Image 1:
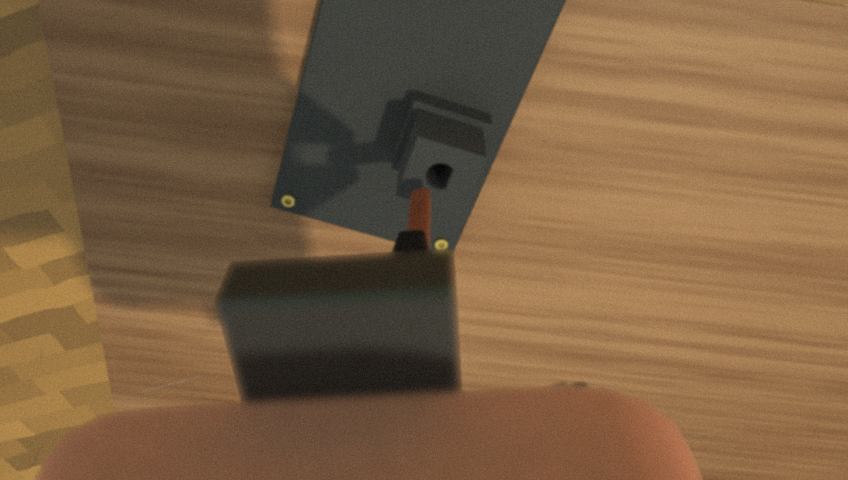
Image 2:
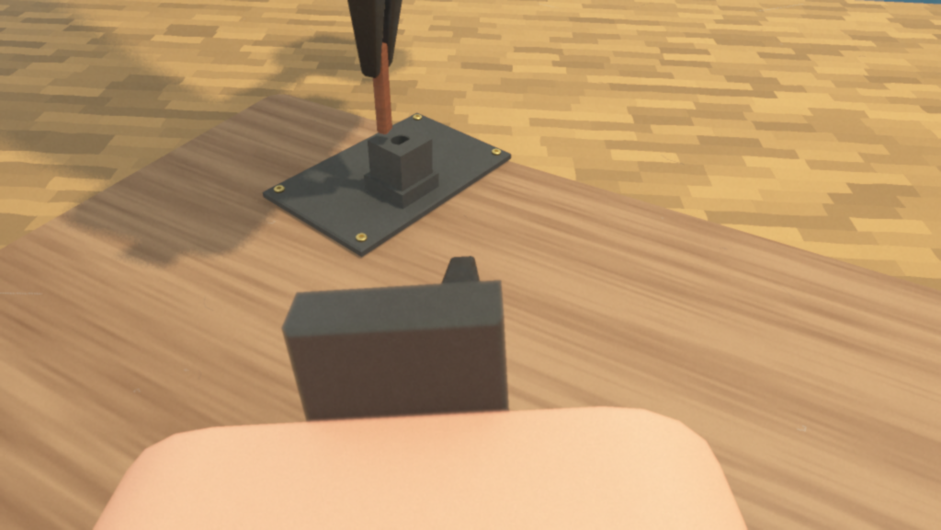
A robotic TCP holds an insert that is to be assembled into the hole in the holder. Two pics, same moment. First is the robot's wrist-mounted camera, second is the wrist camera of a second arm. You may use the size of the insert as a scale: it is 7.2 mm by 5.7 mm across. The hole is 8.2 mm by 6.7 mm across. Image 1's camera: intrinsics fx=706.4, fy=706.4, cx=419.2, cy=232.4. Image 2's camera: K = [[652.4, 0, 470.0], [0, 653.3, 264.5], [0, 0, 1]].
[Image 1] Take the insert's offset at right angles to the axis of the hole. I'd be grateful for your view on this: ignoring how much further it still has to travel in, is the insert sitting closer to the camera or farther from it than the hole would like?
farther

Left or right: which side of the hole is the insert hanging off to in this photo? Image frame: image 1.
left

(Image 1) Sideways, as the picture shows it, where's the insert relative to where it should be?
Too far left

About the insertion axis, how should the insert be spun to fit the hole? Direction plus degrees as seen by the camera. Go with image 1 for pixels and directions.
CW 22°

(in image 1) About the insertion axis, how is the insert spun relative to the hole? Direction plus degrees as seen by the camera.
CCW 22°

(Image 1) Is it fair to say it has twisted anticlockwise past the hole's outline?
Yes
